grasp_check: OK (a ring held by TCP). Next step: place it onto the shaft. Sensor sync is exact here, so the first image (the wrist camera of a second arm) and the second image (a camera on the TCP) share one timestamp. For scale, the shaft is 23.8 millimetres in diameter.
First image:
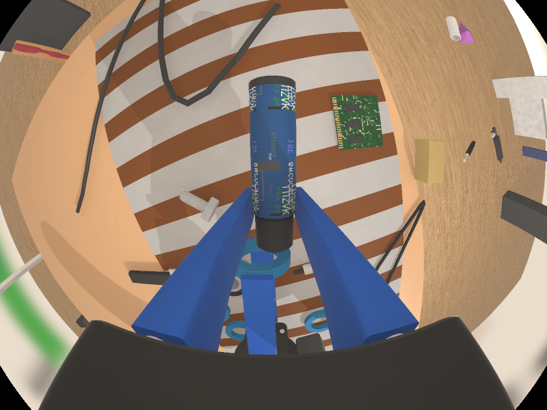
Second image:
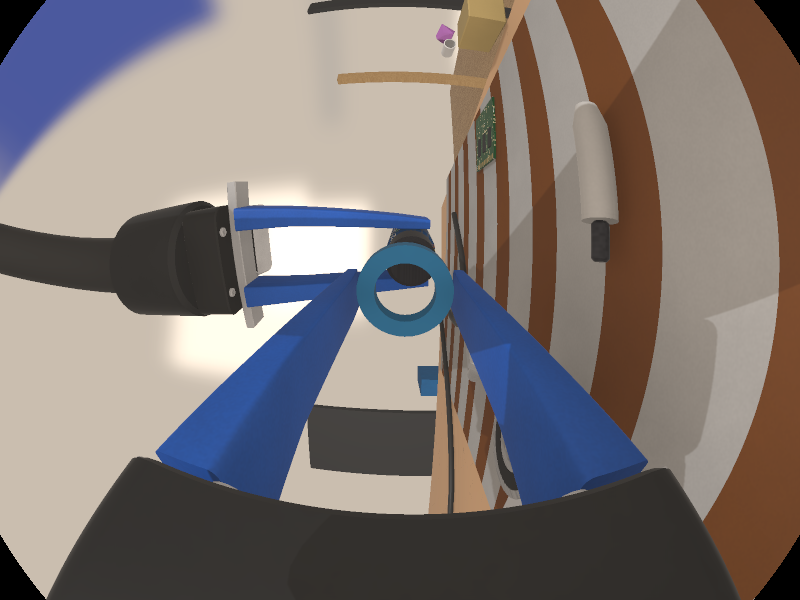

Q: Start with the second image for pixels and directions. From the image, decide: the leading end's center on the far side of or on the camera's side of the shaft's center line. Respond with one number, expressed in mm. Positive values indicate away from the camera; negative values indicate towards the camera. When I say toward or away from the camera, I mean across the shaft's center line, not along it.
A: 10.5
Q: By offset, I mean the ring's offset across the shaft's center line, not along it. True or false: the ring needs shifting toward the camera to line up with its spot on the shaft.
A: True
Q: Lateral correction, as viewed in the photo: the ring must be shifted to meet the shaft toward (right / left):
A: Right
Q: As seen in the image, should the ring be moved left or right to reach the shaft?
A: Right
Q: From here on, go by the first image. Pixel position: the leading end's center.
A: [258, 252]
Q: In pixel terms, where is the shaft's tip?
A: [274, 244]
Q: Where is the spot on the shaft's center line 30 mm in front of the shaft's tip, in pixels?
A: [275, 280]
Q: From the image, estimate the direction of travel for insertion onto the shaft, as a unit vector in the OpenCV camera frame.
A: [-0.02, -0.95, -0.31]
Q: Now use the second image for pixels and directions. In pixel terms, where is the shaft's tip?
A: [411, 262]
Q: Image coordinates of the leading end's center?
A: [405, 287]
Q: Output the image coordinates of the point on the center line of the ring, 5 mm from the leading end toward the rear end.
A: [405, 291]
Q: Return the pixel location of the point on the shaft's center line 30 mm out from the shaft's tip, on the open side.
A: [412, 284]
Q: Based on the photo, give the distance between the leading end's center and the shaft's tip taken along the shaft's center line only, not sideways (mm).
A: 4.2
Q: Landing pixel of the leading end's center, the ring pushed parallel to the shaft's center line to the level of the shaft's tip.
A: [405, 284]
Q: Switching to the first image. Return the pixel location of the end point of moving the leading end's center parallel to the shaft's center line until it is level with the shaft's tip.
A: [258, 246]
